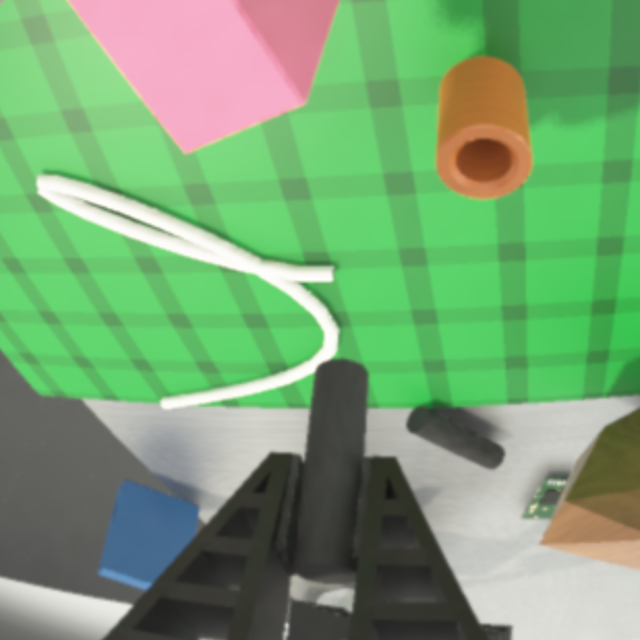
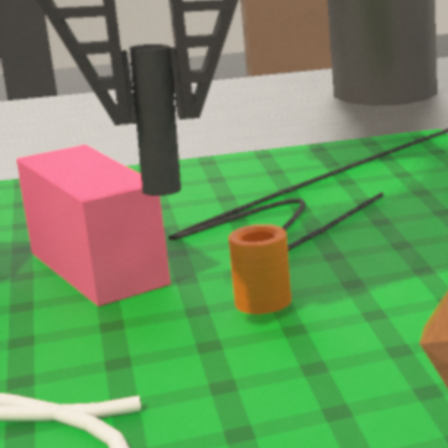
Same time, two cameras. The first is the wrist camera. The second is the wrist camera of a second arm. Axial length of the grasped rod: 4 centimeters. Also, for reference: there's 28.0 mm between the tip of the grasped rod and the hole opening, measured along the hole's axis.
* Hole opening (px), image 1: (484, 164)
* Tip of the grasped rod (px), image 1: (341, 374)
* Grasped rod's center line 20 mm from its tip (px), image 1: (334, 466)
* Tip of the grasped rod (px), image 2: (161, 190)
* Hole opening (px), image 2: (257, 234)
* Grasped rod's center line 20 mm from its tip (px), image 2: (156, 121)
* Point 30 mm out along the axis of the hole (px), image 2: (249, 145)
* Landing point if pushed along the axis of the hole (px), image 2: (173, 281)
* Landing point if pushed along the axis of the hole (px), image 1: (356, 266)
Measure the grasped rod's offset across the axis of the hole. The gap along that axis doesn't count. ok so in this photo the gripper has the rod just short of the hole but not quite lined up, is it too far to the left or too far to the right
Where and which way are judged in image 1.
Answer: too far to the left
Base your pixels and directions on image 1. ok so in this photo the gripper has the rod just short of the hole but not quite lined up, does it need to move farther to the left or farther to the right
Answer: farther to the right
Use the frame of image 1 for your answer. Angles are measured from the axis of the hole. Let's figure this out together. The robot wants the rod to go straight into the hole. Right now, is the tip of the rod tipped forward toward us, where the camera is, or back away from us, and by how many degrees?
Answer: Back away from us, 2 degrees.
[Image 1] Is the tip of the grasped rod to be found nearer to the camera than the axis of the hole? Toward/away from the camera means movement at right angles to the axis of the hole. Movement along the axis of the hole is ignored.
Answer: No
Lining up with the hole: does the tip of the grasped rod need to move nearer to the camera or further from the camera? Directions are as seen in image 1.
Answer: Nearer
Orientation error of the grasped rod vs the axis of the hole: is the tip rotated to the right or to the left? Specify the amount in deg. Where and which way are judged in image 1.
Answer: 2 degrees left
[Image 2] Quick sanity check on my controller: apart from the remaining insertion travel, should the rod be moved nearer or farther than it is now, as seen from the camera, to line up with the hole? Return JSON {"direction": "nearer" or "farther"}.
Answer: {"direction": "farther"}
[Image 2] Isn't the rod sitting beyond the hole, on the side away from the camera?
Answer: No
